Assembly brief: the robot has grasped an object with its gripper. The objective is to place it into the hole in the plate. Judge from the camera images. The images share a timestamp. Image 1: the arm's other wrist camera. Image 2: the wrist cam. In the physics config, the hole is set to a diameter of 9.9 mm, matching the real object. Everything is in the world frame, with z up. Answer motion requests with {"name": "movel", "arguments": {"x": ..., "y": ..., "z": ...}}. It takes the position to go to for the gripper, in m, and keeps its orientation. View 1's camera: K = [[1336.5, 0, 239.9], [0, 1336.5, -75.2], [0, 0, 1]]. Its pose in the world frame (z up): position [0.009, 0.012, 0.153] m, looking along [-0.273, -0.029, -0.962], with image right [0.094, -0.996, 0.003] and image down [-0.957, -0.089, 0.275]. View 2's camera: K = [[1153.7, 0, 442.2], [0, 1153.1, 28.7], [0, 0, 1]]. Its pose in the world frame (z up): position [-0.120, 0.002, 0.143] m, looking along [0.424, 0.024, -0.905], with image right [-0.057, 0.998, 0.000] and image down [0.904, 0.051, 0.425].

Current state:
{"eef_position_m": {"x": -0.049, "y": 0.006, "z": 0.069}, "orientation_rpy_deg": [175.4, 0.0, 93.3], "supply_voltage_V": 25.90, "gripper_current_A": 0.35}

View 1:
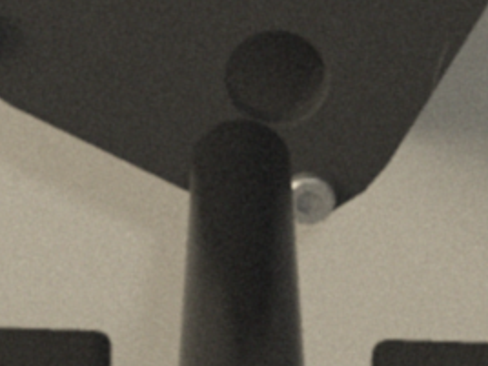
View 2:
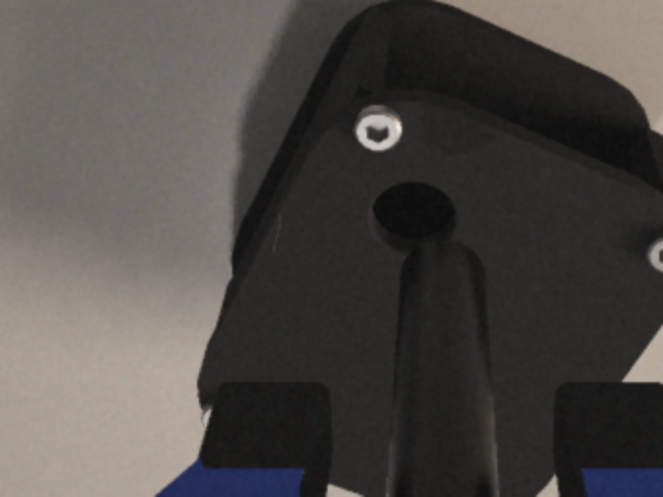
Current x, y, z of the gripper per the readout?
{"x": -0.049, "y": 0.006, "z": 0.069}
